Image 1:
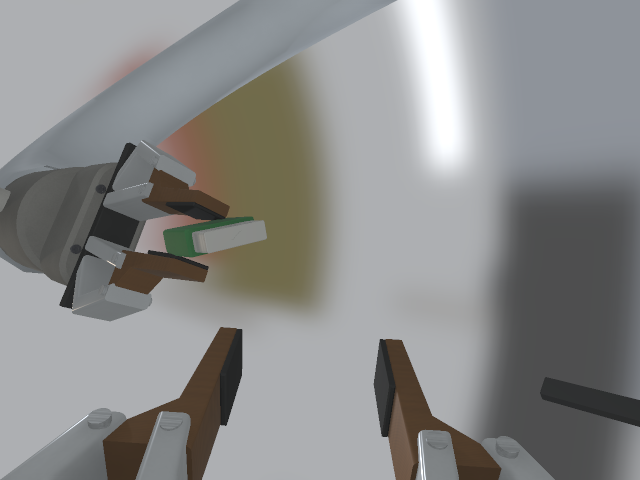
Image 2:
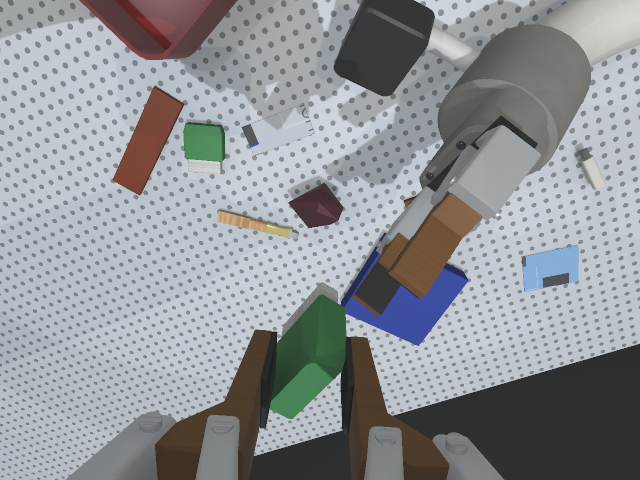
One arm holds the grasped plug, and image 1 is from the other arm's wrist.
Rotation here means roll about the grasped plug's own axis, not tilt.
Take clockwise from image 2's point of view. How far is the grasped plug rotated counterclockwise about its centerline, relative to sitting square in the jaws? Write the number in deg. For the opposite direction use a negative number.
-31.9
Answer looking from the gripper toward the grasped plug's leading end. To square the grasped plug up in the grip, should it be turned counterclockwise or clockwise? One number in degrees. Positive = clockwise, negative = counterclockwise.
-31.9
